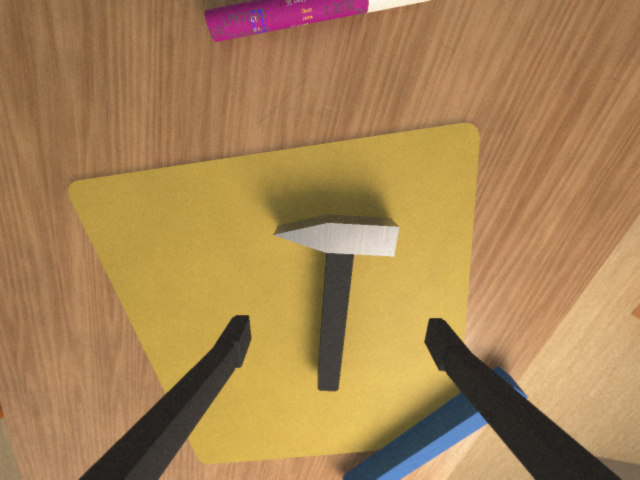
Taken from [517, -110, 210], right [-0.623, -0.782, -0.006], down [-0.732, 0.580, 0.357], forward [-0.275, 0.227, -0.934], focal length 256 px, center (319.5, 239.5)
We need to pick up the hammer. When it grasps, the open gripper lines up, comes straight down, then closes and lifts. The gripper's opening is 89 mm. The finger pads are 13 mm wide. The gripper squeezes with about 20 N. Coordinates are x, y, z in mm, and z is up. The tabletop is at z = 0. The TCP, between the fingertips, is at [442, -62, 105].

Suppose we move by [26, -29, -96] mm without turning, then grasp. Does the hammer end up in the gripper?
No.

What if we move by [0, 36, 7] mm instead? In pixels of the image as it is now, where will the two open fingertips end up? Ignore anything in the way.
[196, 371] and [369, 374]

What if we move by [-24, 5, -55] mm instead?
[288, 301] and [408, 303]

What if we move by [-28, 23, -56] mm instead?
[273, 316] and [389, 318]

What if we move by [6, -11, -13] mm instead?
[263, 293] and [429, 296]

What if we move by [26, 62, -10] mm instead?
[144, 340] and [300, 343]

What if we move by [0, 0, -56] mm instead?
[271, 274] and [396, 276]

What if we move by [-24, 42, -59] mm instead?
[253, 323] and [366, 324]

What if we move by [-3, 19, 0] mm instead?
[227, 349] and [396, 352]
